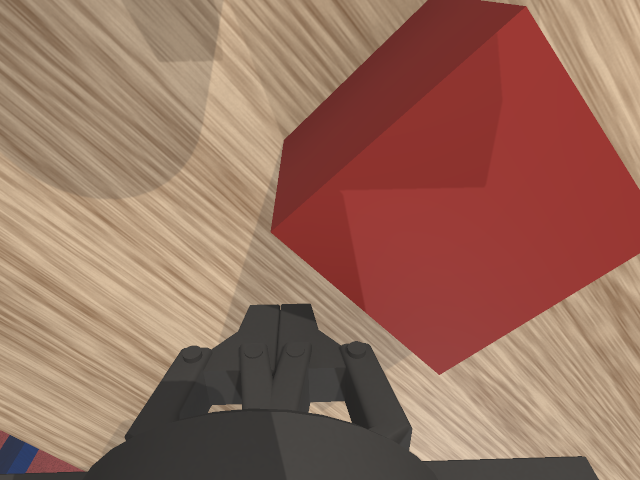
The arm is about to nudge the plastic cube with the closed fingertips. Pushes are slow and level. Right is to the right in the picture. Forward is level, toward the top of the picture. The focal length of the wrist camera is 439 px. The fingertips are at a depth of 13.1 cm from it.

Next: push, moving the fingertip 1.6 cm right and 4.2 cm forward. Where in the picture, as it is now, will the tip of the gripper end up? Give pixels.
(338, 190)

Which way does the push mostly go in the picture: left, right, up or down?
up

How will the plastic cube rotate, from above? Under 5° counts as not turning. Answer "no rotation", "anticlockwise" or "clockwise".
clockwise

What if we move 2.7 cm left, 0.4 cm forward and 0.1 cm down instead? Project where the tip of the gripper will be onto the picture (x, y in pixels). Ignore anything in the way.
(187, 310)
